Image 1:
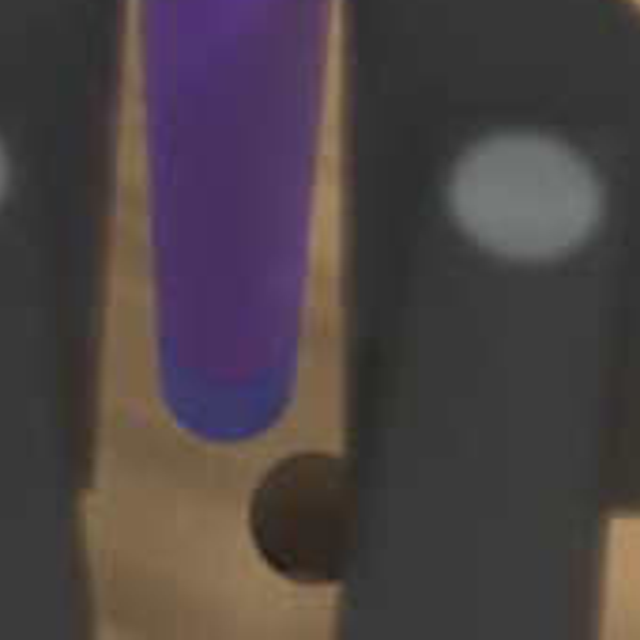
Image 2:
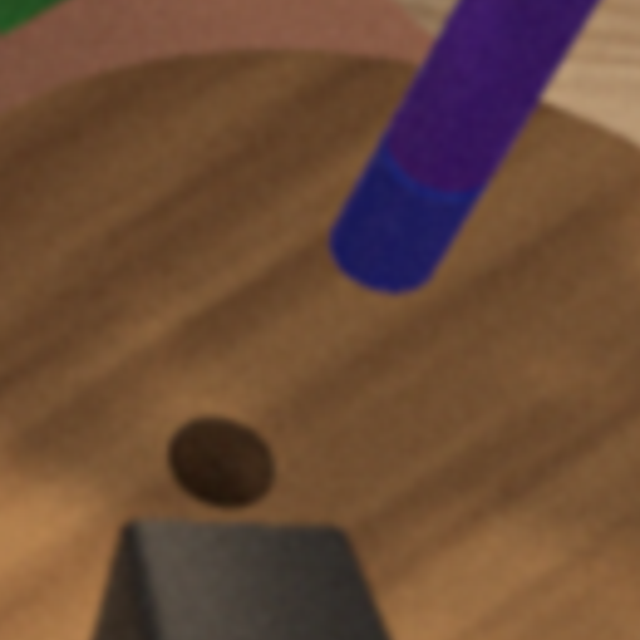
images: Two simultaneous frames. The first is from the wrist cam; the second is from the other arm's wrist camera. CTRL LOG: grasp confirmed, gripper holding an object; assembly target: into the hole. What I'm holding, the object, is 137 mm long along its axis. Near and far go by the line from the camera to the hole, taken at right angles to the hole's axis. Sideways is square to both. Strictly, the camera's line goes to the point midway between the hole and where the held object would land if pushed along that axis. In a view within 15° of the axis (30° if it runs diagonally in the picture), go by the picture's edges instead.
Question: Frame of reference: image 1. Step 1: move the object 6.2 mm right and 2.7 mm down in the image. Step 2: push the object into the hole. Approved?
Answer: Yes. It's already straight, so go ahead.
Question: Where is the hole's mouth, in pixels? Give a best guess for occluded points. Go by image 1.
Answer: [314, 517]
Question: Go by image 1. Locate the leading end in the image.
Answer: [227, 378]
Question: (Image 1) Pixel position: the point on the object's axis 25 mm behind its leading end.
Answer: [230, 244]
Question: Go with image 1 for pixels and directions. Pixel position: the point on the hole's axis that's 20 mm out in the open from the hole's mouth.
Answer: [327, 439]
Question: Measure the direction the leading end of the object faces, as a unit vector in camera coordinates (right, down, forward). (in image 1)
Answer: [0.00, 0.48, 0.87]
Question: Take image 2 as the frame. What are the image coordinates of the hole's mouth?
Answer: [221, 462]
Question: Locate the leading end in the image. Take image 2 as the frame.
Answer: [378, 256]
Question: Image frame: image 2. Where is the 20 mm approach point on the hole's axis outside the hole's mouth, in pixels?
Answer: [299, 323]
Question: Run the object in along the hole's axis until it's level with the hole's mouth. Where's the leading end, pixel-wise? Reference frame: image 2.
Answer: [280, 424]
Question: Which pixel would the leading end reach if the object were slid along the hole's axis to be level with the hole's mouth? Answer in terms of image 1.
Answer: [223, 477]
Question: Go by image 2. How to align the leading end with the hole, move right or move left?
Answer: left
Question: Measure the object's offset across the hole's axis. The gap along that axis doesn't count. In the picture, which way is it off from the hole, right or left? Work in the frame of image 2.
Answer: right
